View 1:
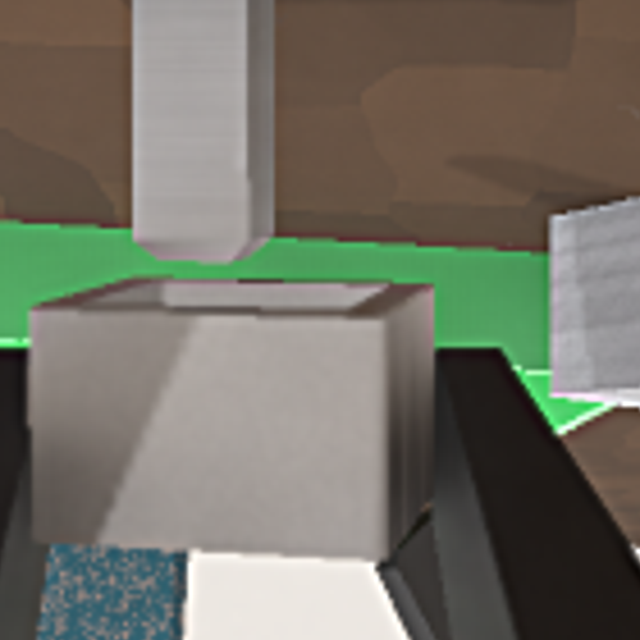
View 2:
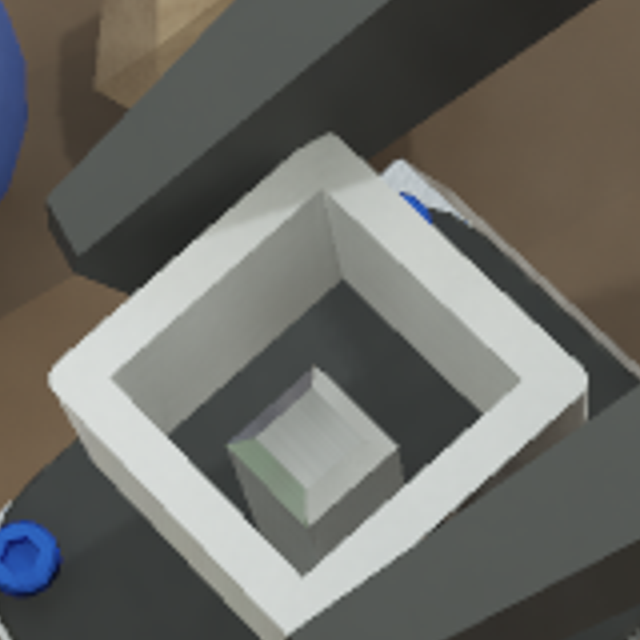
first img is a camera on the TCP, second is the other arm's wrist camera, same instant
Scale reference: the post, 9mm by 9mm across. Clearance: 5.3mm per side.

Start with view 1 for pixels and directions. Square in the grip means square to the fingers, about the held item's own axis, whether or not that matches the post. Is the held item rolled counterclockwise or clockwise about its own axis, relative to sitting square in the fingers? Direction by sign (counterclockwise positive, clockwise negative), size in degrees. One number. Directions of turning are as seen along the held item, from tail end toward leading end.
+14

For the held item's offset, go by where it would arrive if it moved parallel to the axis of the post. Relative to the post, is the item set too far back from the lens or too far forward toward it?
Too far forward toward the lens, 0.7 mm.

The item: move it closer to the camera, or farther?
Farther

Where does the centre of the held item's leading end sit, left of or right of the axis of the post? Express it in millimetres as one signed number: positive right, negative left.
+3.0

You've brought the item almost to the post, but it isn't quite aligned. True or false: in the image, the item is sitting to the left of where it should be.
False
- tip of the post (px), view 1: [204, 259]
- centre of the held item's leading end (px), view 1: [243, 293]
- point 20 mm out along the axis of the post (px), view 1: [204, 525]
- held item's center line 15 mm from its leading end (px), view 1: [243, 494]
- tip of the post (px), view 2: [309, 438]
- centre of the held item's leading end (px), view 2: [334, 455]
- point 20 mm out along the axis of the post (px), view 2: [281, 341]
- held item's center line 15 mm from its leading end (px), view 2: [314, 386]
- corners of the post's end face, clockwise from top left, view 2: [255, 437], [311, 387], [363, 439], [306, 490]
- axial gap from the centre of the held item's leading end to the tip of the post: 2.6 mm
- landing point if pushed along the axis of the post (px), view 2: [337, 467]
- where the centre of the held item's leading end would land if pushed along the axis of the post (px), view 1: [243, 259]
